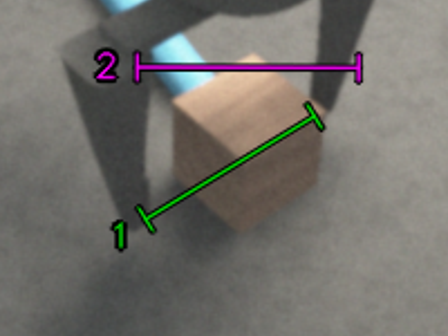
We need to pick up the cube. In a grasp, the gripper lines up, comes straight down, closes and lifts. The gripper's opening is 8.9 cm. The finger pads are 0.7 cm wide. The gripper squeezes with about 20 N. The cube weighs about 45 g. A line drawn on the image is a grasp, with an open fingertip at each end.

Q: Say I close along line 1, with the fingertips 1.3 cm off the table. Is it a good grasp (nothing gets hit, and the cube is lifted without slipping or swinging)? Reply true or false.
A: true
